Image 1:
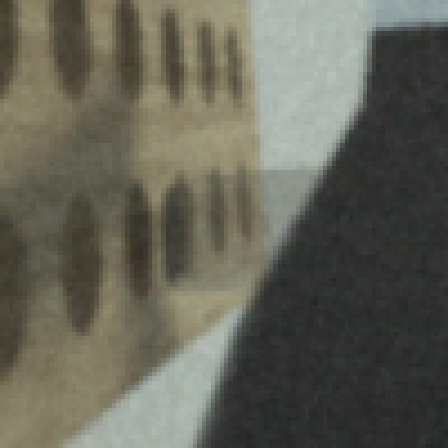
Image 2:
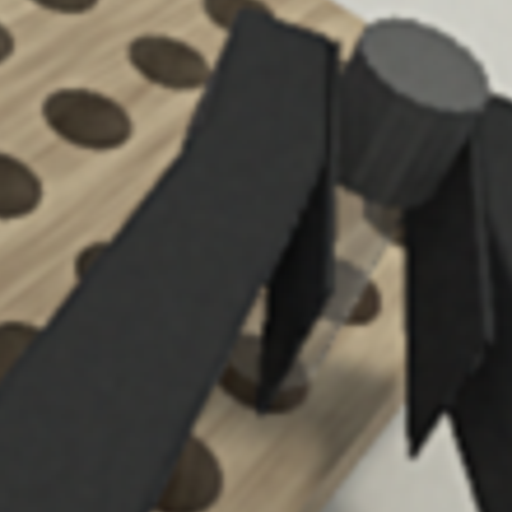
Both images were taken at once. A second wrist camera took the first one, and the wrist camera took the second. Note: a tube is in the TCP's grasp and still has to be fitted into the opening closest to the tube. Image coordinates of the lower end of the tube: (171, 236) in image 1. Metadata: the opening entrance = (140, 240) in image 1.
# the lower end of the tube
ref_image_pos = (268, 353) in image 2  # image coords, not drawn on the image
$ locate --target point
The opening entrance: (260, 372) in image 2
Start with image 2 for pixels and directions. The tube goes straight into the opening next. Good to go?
Yes. It's lined up and straight, so slide it straight in.
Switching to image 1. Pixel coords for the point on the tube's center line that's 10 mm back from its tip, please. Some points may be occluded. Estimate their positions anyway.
(273, 228)
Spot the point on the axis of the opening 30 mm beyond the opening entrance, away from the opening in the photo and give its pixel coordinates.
(446, 211)
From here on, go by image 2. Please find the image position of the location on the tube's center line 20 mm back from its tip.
(337, 225)
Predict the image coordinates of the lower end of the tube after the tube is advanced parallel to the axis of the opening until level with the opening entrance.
(259, 372)
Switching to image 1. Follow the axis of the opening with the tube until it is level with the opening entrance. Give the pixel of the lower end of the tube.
(140, 239)
